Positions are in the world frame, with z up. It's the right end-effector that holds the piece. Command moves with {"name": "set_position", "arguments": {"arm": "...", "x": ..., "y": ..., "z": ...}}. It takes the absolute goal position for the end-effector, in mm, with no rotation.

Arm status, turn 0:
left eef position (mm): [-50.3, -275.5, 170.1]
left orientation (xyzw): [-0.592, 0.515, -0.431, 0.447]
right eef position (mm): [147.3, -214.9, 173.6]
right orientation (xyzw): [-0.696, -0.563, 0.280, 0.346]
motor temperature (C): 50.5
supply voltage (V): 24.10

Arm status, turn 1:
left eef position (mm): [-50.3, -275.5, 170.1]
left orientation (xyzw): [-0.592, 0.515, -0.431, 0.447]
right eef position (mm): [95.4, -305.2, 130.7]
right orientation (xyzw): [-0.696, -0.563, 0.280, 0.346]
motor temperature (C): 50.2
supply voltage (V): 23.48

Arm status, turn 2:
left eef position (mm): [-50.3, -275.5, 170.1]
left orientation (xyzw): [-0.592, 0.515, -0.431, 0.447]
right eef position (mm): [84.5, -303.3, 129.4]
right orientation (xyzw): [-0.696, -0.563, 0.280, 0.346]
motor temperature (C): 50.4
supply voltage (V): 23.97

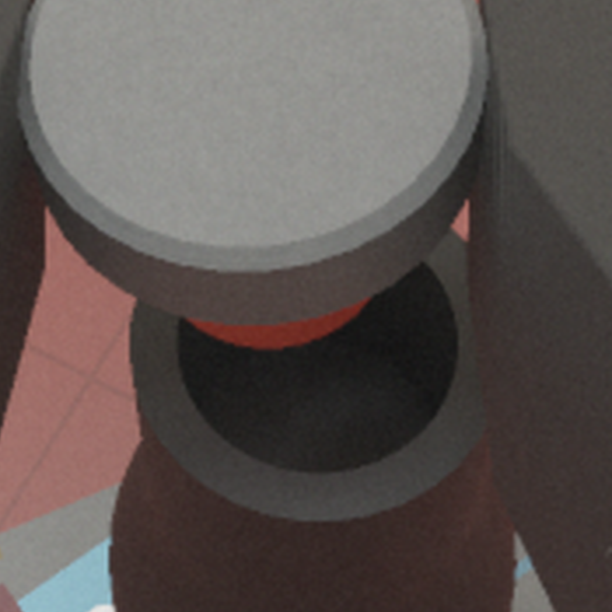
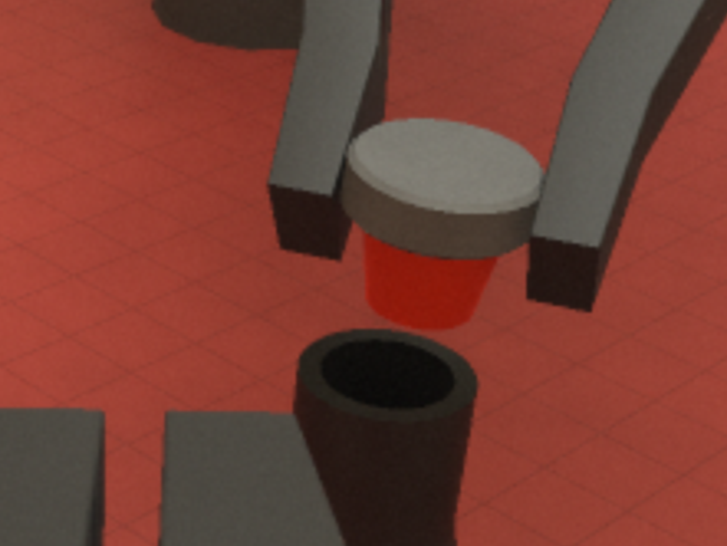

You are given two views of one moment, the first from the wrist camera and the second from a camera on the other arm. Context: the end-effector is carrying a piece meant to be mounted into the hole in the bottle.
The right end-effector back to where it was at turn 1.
{"name": "set_position", "arguments": {"arm": "right", "x": 95.4, "y": -305.2, "z": 130.7}}
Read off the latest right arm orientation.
[-0.696, -0.563, 0.280, 0.346]
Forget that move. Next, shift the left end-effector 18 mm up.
{"name": "set_position", "arguments": {"arm": "left", "x": -50.3, "y": -275.5, "z": 188.1}}
